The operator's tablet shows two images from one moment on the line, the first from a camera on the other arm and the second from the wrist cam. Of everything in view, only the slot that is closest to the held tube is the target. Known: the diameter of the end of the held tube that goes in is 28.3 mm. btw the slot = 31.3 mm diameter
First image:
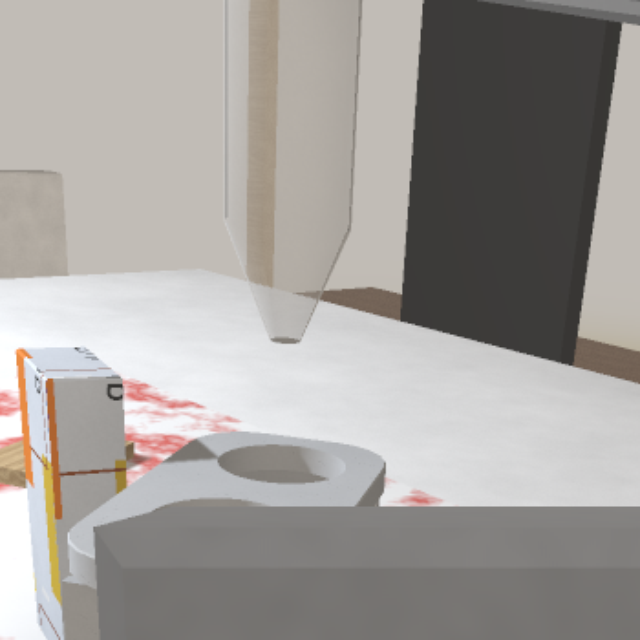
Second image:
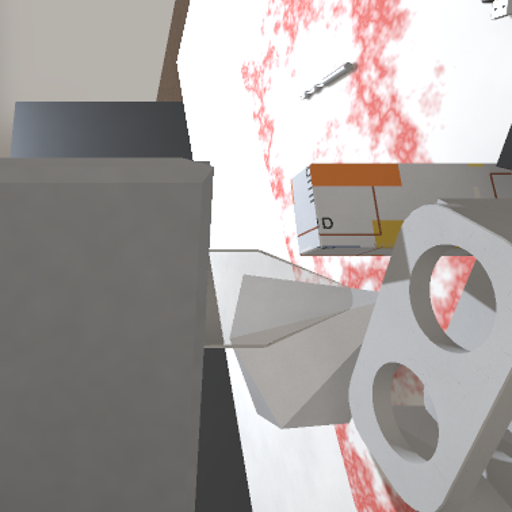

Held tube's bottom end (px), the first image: (285, 340)
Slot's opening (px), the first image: (282, 463)
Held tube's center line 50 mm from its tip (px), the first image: (291, 102)
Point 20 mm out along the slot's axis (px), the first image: (284, 381)
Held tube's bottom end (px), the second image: (346, 297)
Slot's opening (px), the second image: (447, 297)
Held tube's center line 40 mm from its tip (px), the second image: (209, 297)
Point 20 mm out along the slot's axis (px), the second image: (379, 297)
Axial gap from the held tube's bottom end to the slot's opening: 29.6 mm
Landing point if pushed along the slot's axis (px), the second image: (447, 297)
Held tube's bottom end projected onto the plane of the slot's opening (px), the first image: (281, 463)

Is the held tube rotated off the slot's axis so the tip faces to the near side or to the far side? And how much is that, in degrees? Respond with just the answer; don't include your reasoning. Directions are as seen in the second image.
0°
